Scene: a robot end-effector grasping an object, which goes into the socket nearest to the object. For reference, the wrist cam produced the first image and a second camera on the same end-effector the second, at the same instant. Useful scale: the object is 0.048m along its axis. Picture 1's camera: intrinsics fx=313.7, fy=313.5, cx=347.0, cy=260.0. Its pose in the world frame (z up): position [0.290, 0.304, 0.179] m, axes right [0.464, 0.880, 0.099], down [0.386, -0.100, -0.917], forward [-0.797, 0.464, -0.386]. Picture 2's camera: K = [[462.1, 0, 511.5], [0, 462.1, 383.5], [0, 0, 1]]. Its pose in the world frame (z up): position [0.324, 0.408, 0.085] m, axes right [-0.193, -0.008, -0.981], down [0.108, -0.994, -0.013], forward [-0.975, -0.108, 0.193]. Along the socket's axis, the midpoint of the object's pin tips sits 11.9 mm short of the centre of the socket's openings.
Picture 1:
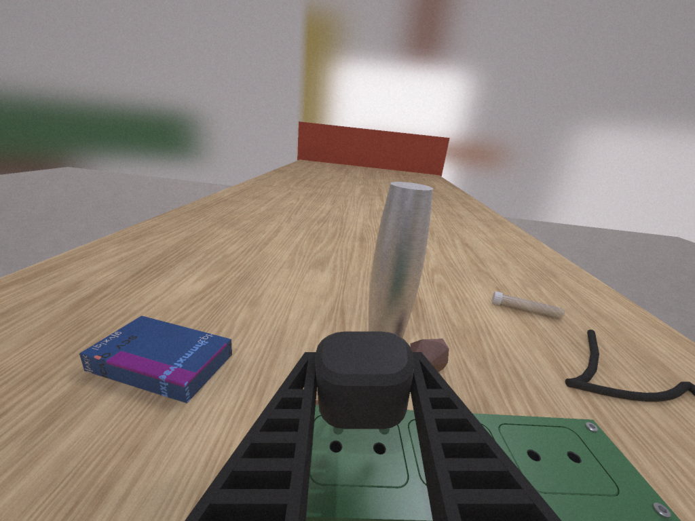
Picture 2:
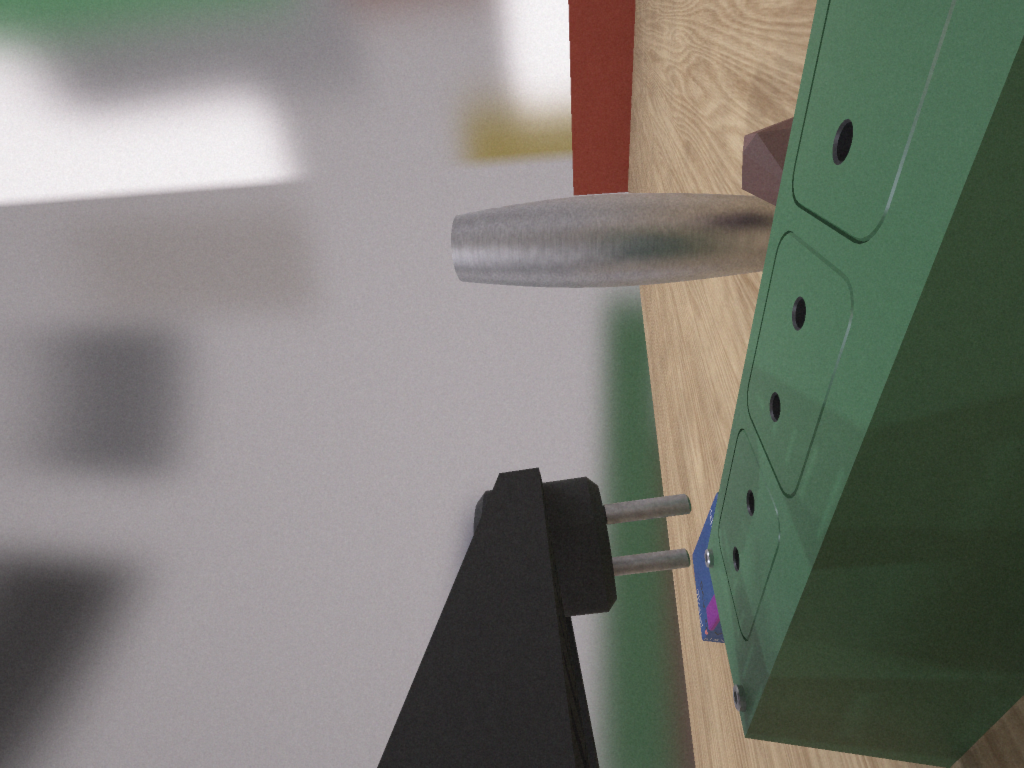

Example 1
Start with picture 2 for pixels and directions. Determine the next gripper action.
Swing the object's tail end 11.2° toward the top of the picture, pivoting on its leading end. Shift the object 0.8 mm toward the top of the picture and 0.6 mm to the far side. Then slide it straight in.
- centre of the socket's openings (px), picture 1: [357, 447]
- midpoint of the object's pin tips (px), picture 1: [361, 429]
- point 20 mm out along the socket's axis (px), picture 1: [363, 413]
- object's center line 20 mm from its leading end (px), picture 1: [362, 401]
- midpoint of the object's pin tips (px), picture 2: [688, 531]
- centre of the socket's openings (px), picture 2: [742, 532]
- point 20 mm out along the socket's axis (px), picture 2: [651, 525]
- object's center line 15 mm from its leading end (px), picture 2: [623, 540]
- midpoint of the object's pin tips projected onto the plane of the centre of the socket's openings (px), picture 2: [744, 535]
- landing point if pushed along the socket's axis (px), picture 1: [357, 449]
